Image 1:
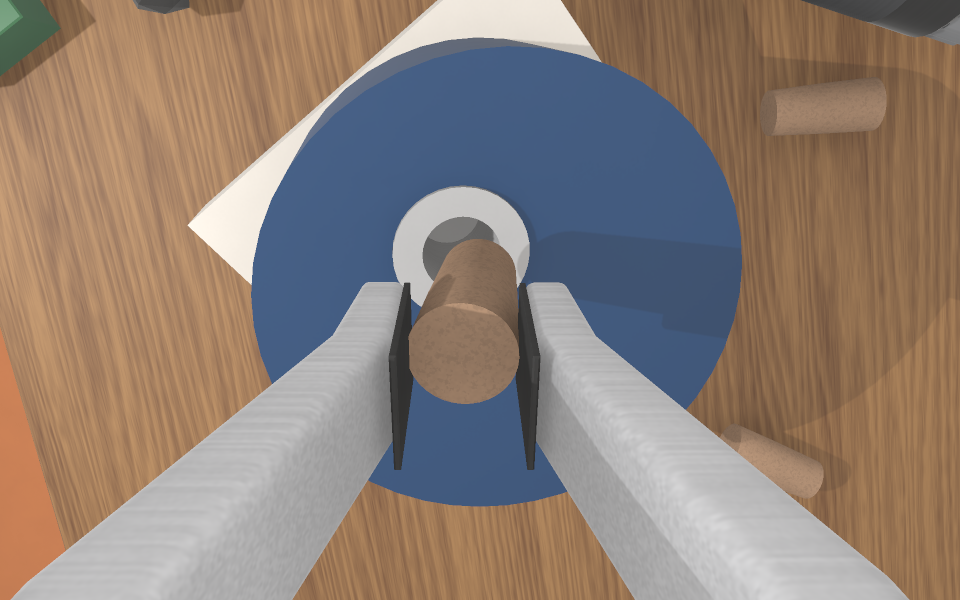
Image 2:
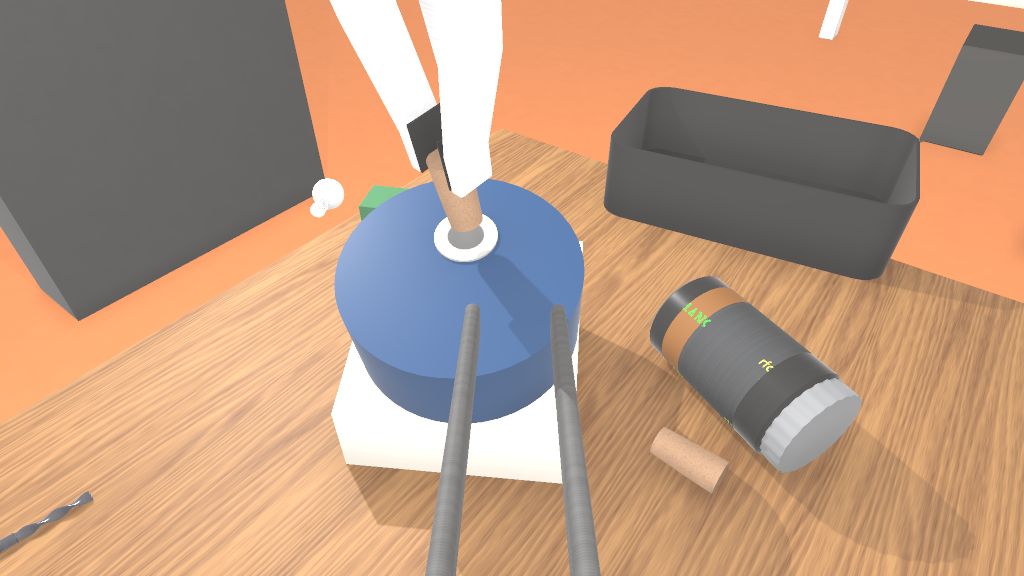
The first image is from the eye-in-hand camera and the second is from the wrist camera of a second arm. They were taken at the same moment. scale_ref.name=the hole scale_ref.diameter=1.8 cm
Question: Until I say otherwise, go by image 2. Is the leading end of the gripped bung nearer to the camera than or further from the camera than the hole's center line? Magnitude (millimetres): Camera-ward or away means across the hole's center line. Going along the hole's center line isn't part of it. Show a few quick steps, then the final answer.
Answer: Image 2: tip at (466, 220), hole at (465, 235)
Image 1: tip at (478, 274), hole at (462, 254)
Let g be the gap along the axis, d the offset away from image 2's camera, and s the offset to the right in image 2
s ≈ 1.3 mm
In image 2 it looks 6.7 mm out along the axis: 0.65 g + 0.76 d = 6.7
In image 1 it looks 5.0 mm out along the axis: 0.35 g - 0.77 d - 0.54 s = 5.0
Solving: g = 12.4 mm, d = -1.8 mm
Answer: Nearer, 1.8 mm

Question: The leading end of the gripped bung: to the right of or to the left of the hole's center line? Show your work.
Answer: Tip at (466, 220), hole at (465, 235)
Gap along the axis ≈ 12.4 mm
Pushed straight in, it lands at (468, 237)
Its miss has a component of 2.6 px to the right
Scale that way ≈ 2.05 px/mm
Offset = 2.6 / 2.05 = 1.3 mm
Answer: Right

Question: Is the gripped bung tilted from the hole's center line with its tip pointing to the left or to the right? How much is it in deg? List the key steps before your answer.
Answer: Tip at (466, 220)
10 mm back along its center line: (461, 204)
If it were straight, that would be at (464, 206)
The difference has a component of 2.8 px to the left
At about 2.18 px/mm, that's 2.8 / 2.18 = 1.3 mm
Its back end leans asin(1.3 / 10) = 7° that way, so its tip points to the right
Answer: Right, 7°

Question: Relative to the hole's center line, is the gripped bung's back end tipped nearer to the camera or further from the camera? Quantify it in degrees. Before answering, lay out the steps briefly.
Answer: Tip at (466, 220)
10 mm back along its center line: (461, 204)
If it were straight, that would be at (464, 206)
The difference has a component of 2.6 px further from the camera
At about 1.6 px/mm, that's 2.6 / 1.6 = 1.6 mm
Its back end leans asin(1.6 / 10) = 9° that way, so its tip points nearer to the camera
Answer: Further, 9°
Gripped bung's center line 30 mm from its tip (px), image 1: (465, 337)
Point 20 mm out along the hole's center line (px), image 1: (473, 287)
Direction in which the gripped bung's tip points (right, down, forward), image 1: [0.07, -0.40, 0.92]
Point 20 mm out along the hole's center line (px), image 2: (461, 207)
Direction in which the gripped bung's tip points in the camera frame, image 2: [0.18, 0.68, 0.72]
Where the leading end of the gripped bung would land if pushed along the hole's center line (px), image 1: (471, 254)

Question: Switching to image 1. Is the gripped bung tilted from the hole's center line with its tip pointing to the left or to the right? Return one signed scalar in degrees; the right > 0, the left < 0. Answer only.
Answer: +11

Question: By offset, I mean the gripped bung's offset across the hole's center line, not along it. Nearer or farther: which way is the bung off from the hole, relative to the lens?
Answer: Farther

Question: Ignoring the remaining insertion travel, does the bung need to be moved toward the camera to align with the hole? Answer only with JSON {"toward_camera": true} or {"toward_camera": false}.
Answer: {"toward_camera": true}
